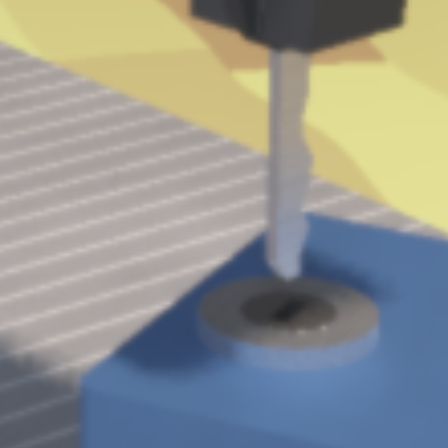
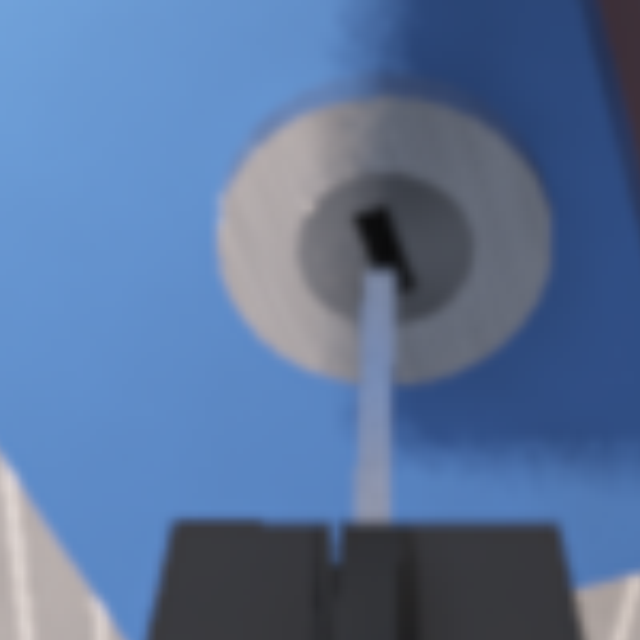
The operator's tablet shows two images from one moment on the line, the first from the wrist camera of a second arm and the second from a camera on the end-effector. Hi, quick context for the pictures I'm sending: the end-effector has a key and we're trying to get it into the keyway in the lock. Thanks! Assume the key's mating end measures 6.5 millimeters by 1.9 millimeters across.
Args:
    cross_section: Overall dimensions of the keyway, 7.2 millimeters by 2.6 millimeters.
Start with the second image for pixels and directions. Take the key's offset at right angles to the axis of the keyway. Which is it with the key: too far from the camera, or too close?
Too close to the camera, 0.9 mm.
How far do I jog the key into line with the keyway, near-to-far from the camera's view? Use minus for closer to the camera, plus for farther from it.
+0.9 mm
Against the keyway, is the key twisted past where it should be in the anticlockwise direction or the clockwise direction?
clockwise
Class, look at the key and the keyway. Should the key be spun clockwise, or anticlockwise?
anticlockwise
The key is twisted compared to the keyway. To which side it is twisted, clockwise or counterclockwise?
Clockwise
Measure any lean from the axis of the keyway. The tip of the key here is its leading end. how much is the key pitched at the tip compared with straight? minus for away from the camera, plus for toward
-3.3°
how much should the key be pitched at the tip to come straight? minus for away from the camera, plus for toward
+3.3°
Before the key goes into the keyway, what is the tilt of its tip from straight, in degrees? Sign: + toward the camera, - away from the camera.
-3.3°
